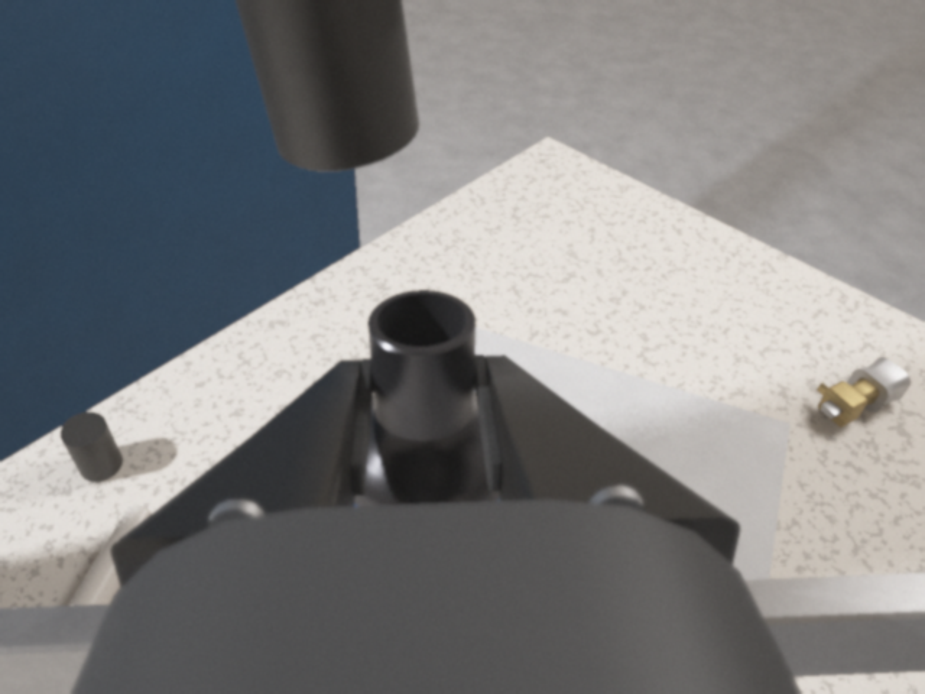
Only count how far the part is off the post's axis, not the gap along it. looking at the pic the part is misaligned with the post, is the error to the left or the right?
to the left
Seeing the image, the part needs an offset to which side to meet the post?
The right
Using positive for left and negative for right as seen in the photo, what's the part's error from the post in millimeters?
+9.3 mm
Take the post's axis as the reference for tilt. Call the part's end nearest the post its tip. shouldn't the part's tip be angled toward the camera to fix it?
yes
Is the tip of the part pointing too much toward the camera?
No
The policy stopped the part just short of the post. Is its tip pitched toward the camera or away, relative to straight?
Its tip is pitched away from the camera.
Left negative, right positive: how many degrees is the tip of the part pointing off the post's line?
6°
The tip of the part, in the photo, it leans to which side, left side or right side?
right
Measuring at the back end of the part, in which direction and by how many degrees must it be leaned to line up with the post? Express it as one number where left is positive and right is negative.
-6°
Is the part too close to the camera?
No.
